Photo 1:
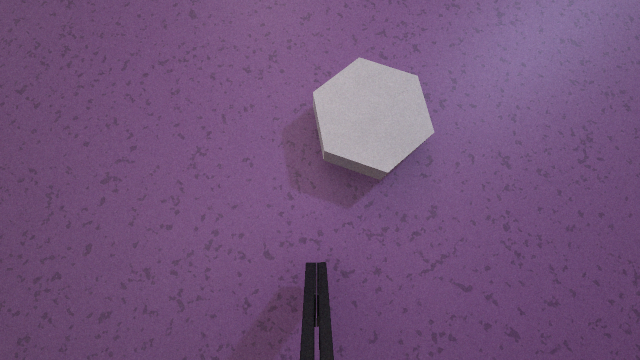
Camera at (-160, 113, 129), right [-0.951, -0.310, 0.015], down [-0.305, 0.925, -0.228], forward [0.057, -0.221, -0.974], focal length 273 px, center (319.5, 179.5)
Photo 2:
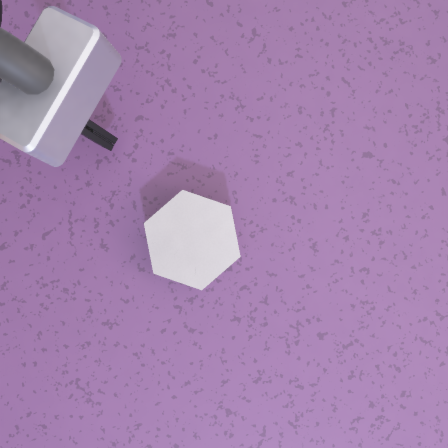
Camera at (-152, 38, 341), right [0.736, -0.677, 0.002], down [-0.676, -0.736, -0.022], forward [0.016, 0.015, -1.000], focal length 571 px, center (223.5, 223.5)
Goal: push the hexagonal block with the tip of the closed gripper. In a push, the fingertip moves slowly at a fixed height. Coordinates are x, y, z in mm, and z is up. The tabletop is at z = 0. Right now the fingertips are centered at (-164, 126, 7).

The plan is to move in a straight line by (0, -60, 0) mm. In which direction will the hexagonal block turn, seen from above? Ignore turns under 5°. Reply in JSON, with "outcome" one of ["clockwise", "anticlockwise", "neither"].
{"outcome": "neither"}

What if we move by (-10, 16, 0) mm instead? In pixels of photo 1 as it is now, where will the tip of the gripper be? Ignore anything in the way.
(328, 324)
